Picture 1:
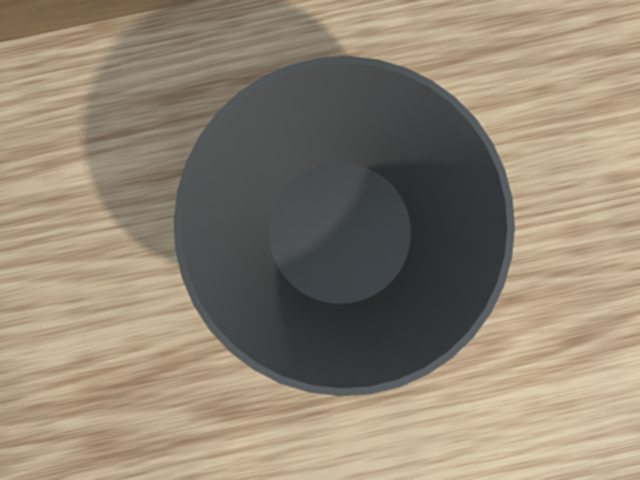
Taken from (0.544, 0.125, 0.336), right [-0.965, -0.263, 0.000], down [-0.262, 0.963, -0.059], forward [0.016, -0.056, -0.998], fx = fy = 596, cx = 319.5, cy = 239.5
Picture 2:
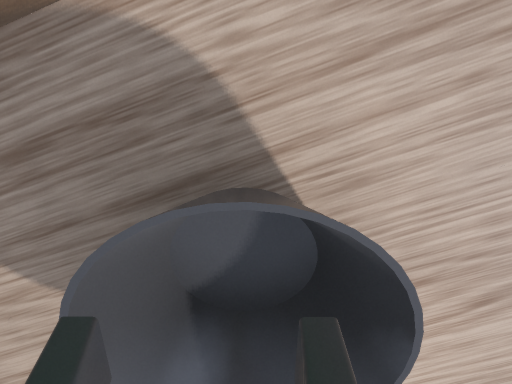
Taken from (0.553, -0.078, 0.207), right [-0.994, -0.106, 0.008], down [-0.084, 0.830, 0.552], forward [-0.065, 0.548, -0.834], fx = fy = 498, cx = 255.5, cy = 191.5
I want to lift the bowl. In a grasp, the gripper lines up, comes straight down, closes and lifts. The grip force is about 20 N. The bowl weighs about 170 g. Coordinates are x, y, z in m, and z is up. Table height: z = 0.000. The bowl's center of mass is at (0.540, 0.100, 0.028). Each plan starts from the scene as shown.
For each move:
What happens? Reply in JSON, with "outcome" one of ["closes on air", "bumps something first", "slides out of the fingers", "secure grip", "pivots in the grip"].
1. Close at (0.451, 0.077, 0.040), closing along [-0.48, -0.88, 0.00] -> {"outcome": "bumps something first"}
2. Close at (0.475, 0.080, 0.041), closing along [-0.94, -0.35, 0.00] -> {"outcome": "pivots in the grip"}
